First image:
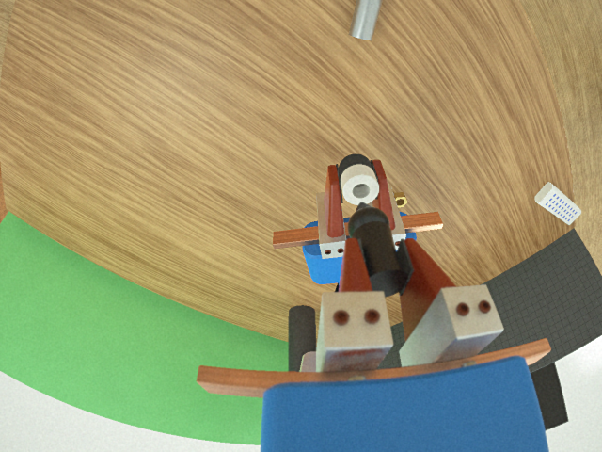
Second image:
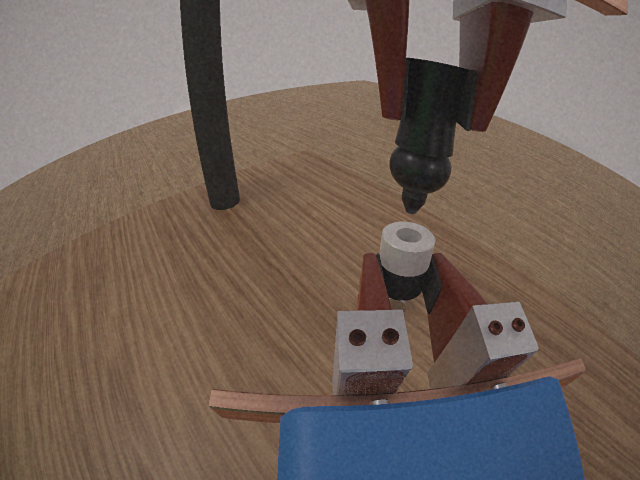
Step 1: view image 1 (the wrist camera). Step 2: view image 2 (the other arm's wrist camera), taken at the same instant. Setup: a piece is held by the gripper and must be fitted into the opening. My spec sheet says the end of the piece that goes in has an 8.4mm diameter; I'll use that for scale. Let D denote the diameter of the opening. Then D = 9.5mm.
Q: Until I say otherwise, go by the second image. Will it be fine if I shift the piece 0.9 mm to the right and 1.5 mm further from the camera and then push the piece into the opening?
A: Not yet. Tilt the piece's tail end 3 deg to the left, pivoting on its tip. Then make that move, and slide it straight in.
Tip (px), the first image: (361, 205)
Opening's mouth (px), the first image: (361, 191)
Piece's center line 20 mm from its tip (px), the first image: (370, 232)
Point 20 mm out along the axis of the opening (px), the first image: (367, 215)
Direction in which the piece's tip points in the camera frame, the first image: [-0.05, -0.69, 0.72]
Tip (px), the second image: (410, 211)
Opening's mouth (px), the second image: (409, 235)
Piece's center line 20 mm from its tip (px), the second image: (422, 155)
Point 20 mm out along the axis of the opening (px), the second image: (417, 184)
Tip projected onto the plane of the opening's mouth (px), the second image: (406, 236)
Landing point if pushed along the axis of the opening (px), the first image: (358, 193)
